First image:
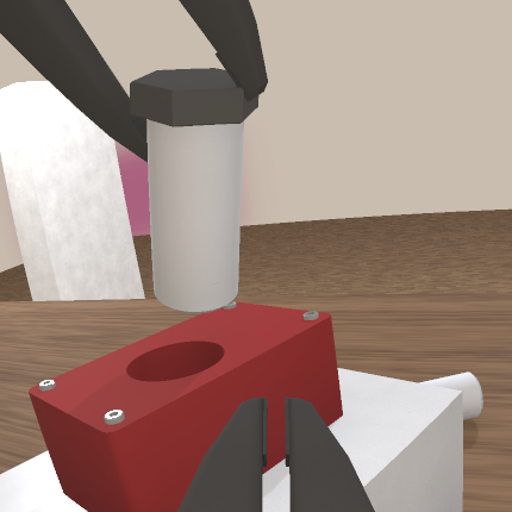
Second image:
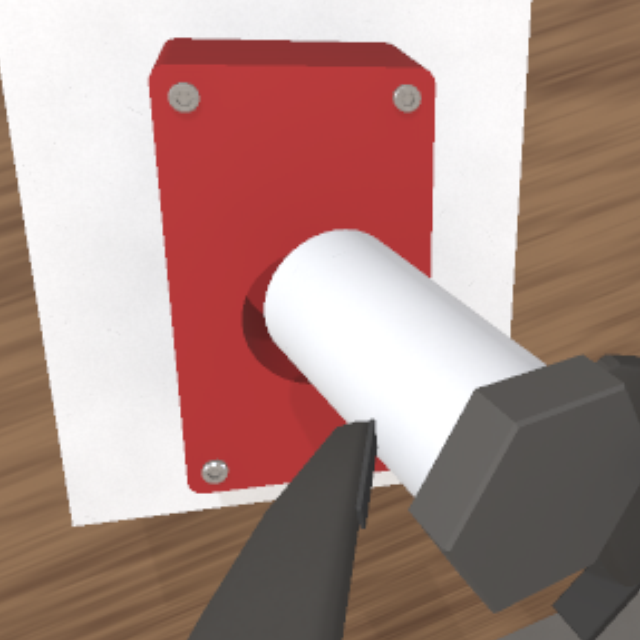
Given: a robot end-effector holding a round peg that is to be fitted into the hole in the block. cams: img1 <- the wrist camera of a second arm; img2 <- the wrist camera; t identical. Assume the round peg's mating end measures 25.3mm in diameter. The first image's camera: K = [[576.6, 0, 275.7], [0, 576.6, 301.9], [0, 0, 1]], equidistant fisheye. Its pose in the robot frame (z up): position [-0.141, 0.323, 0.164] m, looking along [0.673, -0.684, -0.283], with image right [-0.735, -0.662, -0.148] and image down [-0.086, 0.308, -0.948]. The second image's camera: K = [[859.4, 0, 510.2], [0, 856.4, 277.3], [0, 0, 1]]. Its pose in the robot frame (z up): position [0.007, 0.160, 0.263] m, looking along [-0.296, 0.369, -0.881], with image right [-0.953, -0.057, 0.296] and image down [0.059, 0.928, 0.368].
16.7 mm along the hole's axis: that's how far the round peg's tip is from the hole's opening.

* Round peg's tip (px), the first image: (196, 293)
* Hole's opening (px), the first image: (175, 359)
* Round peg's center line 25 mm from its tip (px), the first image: (195, 217)
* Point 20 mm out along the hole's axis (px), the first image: (161, 295)
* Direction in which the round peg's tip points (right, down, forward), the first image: [-0.06, 0.84, 0.54]
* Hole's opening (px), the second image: (320, 317)
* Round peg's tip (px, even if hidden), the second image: (329, 292)
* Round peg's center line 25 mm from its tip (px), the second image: (400, 357)
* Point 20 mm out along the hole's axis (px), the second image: (331, 363)
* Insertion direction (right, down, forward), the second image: [-0.30, -0.37, 0.88]
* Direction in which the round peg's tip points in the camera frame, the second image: [-0.59, -0.39, 0.70]
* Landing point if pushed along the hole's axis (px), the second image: (319, 259)
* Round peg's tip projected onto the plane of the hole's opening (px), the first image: (206, 345)

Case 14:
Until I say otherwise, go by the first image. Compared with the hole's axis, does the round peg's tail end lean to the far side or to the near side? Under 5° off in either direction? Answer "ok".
Near side

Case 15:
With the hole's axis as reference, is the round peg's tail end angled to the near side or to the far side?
Near side

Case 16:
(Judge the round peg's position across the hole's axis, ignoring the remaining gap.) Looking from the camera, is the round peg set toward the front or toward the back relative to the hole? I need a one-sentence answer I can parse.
It is set toward the back.

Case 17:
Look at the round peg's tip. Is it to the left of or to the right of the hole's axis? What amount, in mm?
10 mm right

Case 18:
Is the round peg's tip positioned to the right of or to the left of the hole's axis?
Right
